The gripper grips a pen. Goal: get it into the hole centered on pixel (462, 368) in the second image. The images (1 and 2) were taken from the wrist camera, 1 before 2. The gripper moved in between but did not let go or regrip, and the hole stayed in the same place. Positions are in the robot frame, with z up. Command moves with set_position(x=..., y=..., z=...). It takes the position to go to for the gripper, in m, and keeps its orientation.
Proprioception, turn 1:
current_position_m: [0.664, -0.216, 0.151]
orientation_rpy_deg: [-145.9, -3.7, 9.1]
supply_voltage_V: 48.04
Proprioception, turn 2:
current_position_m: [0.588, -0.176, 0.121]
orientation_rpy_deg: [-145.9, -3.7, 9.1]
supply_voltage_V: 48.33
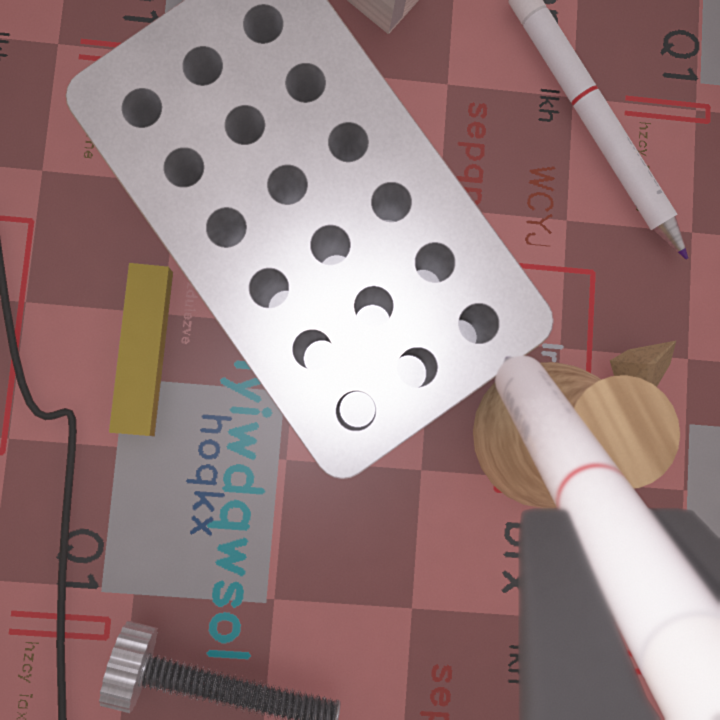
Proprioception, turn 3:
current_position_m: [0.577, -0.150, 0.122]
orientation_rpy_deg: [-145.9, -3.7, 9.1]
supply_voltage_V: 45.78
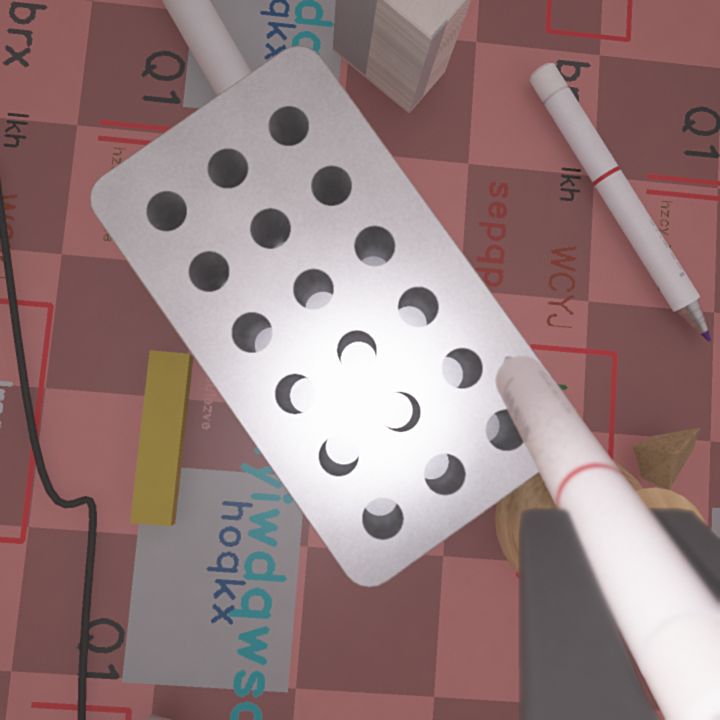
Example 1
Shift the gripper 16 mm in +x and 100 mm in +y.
set_position(x=0.593, y=-0.050, z=0.122)
